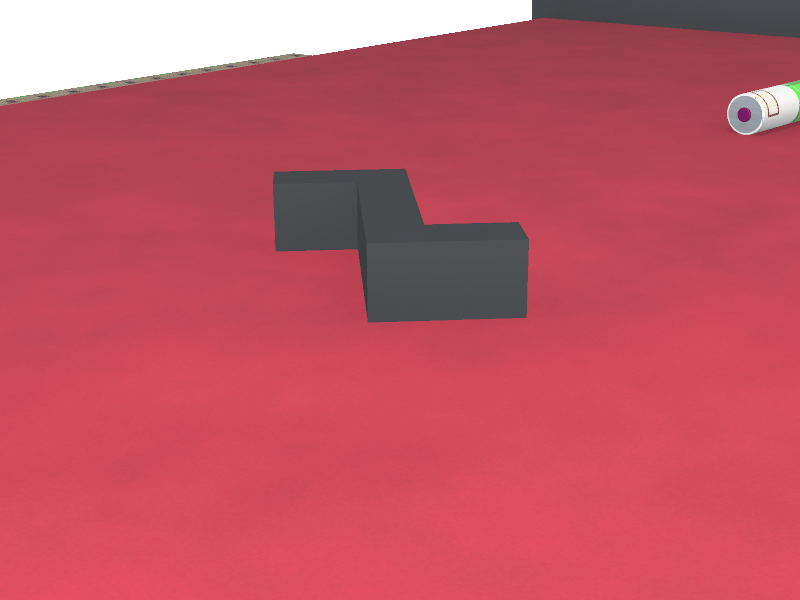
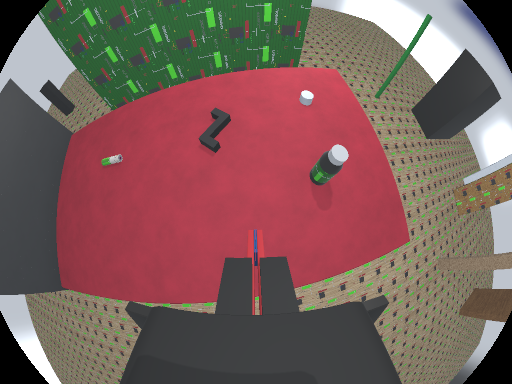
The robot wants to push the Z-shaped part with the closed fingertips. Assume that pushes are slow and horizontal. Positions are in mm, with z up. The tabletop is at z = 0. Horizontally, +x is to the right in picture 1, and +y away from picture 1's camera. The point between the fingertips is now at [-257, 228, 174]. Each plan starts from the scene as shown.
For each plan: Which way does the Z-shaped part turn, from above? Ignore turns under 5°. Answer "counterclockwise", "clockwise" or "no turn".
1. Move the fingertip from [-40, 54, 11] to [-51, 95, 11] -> no turn
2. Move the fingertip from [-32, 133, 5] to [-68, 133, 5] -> counterclockwise
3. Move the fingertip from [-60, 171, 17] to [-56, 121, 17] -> no turn
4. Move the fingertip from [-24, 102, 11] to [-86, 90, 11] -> clockwise
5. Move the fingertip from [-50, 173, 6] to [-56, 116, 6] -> no turn
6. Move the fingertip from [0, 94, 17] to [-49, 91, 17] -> clockwise
